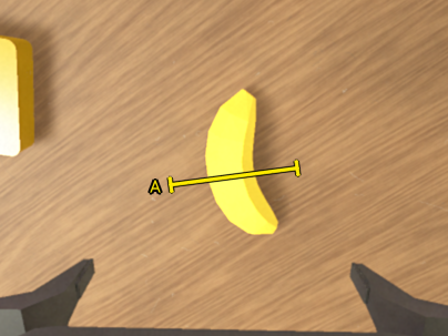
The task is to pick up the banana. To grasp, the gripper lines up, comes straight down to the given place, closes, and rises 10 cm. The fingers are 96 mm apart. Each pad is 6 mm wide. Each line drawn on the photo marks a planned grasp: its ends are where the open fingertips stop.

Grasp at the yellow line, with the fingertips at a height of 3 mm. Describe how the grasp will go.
It's held firmly, and lifts cleanly.
